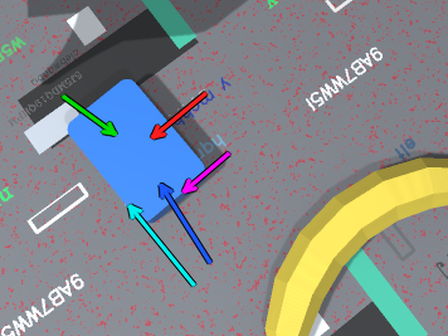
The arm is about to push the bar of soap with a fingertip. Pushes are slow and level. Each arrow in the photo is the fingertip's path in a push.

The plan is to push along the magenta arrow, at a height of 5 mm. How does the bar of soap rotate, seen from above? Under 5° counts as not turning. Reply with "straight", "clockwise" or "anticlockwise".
clockwise
